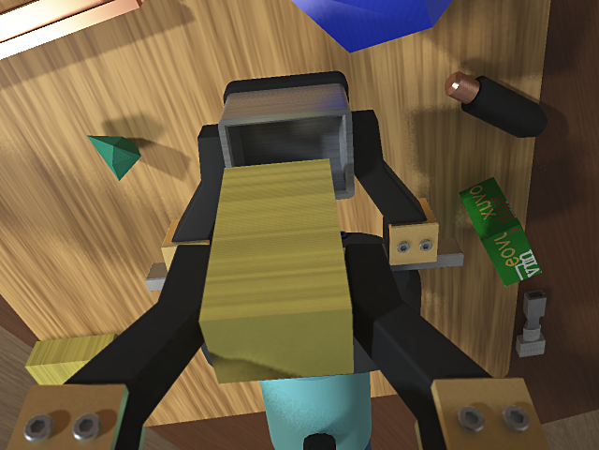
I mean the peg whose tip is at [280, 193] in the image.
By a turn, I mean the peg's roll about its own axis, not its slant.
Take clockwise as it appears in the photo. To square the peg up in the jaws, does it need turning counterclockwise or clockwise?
clockwise

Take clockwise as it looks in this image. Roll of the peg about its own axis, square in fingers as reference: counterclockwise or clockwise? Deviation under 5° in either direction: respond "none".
counterclockwise

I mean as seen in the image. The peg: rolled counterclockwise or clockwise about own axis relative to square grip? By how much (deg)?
6° counterclockwise

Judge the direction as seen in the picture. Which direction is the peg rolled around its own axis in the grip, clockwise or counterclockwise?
counterclockwise

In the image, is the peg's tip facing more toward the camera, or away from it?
away
